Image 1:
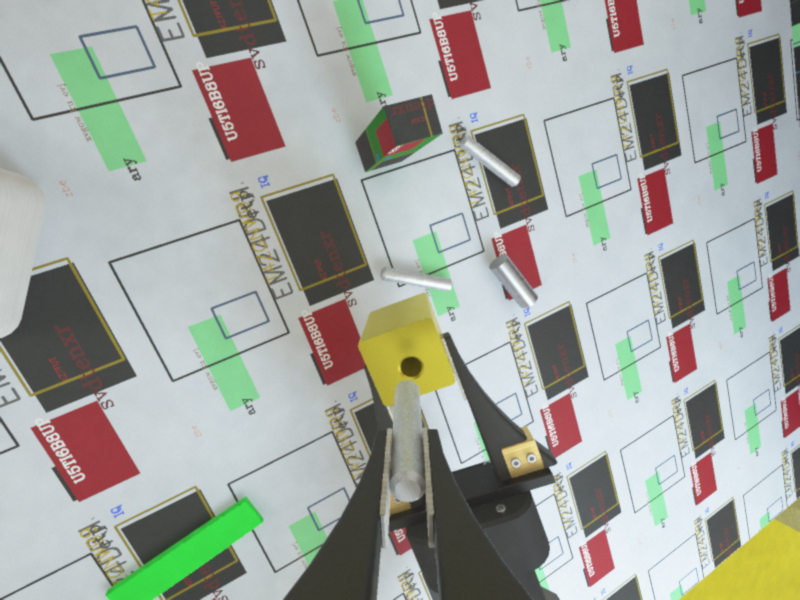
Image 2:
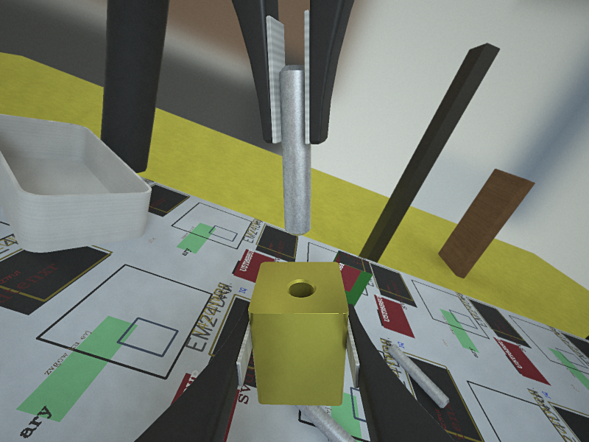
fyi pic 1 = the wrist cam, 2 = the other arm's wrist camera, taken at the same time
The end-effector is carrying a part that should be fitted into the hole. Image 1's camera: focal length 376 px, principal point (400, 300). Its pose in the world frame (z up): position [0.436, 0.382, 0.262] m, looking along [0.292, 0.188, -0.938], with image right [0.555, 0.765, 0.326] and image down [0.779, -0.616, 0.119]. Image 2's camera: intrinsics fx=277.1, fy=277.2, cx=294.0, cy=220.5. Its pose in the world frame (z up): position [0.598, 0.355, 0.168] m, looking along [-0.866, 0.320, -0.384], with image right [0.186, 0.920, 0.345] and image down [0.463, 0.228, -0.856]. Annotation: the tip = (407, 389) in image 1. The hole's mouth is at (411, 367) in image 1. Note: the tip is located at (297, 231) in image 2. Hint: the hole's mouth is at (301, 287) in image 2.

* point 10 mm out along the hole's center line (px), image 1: (411, 377)
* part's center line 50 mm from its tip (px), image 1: (407, 476)
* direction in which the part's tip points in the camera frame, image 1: [0.02, -0.25, 0.97]
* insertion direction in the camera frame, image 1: [0.02, -0.25, 0.97]
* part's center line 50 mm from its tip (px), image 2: (295, 85)
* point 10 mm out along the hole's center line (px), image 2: (300, 266)
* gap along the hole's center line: 23.9 mm
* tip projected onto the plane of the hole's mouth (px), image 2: (298, 284)
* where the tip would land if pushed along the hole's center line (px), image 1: (407, 364)
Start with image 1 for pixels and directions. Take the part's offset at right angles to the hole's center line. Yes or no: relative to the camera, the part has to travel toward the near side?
No
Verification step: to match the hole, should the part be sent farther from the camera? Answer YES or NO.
YES
